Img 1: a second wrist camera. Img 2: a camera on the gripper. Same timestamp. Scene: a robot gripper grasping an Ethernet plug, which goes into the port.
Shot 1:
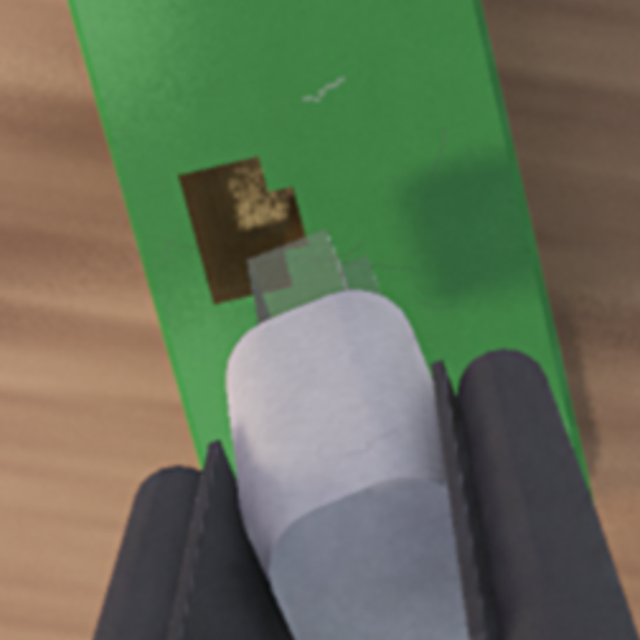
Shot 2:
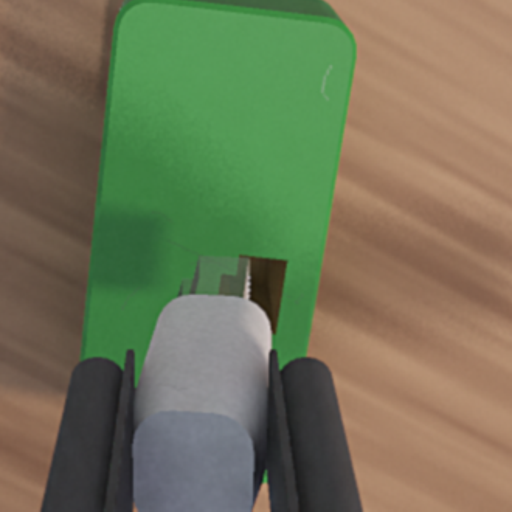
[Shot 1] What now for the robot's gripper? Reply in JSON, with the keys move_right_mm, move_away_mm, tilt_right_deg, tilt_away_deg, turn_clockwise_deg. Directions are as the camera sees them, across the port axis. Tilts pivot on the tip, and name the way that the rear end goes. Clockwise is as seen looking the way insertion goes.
{"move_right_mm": -7.0, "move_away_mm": -2.0, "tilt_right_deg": -7, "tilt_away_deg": -1, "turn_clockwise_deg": 7}
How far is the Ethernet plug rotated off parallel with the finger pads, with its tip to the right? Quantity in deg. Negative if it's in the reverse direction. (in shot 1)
-6
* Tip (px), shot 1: (312, 306)
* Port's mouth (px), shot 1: (235, 231)
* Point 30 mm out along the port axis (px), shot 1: (204, 386)
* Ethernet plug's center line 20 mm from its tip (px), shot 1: (344, 430)
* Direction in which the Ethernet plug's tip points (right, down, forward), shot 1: [-0.15, -0.23, 0.96]
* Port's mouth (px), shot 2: (257, 295)
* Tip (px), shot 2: (223, 297)
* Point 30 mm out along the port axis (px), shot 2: (275, 428)
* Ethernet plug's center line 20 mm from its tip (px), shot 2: (210, 375)
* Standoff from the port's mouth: 9.7 mm
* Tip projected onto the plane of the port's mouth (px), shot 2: (221, 263)
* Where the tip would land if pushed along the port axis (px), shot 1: (314, 262)
